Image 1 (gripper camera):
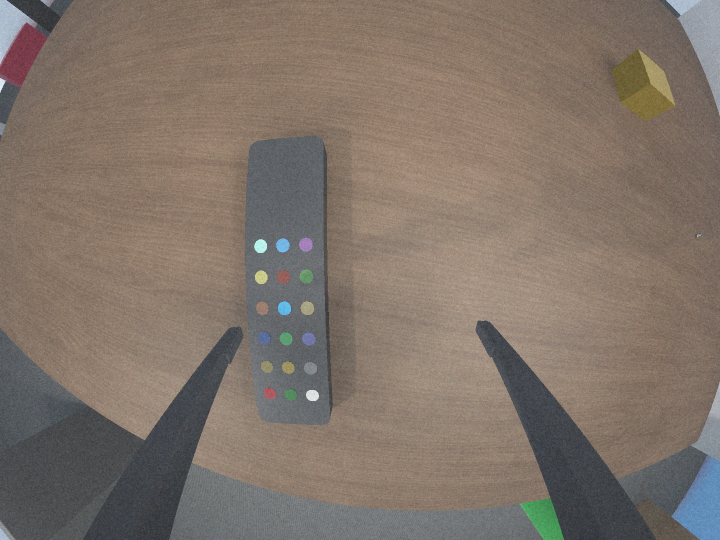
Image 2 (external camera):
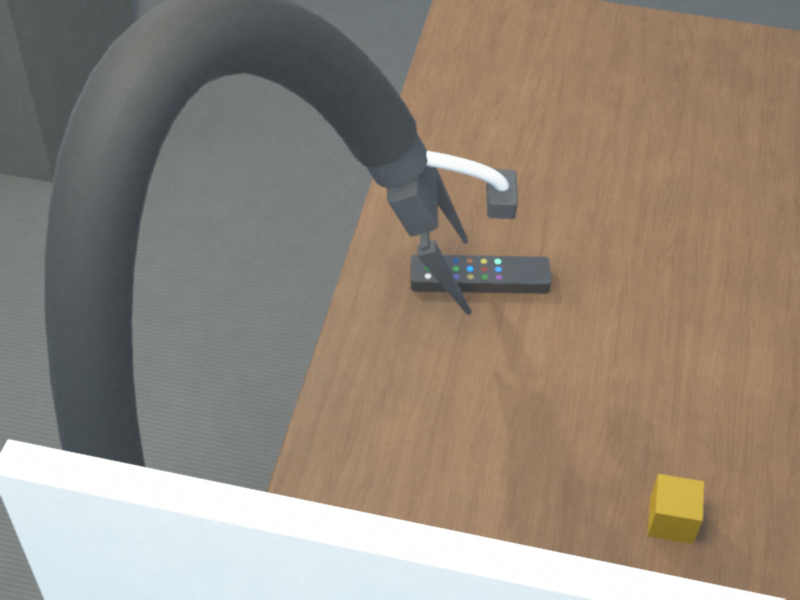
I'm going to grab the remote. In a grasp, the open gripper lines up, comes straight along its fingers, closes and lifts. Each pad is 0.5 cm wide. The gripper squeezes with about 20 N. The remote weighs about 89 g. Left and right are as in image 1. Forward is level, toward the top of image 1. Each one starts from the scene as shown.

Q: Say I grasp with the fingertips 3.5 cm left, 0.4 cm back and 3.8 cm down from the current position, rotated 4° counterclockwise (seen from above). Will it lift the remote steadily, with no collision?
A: Yes

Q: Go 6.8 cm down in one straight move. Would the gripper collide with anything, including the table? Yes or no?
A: Yes

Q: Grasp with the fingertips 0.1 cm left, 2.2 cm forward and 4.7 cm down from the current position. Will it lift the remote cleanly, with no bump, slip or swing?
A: No.

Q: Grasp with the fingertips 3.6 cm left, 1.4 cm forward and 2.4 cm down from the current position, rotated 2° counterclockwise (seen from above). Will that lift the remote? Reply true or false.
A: false

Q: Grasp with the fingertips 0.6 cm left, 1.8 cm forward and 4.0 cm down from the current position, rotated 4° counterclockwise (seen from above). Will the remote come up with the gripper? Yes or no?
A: No

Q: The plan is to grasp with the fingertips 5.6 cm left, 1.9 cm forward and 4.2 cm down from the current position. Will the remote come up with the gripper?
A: Yes

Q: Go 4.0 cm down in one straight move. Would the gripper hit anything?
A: Yes.

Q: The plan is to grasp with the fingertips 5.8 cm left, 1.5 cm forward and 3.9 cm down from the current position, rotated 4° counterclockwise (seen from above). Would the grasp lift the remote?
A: Yes.

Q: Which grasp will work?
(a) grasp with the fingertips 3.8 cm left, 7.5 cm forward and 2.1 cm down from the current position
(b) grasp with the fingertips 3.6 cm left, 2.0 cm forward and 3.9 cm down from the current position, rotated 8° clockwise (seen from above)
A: (b)

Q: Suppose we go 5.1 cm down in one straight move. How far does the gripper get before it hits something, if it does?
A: About 3.0 cm

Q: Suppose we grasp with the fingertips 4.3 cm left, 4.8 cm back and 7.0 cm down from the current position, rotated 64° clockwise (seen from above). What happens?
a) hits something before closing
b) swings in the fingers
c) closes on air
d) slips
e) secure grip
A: a

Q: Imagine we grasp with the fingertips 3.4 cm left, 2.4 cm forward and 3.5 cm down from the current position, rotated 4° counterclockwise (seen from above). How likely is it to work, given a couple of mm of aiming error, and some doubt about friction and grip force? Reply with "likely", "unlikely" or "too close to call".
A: likely

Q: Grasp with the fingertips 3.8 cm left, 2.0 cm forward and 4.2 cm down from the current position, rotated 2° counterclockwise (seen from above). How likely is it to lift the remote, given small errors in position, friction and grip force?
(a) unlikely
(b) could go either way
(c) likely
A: c
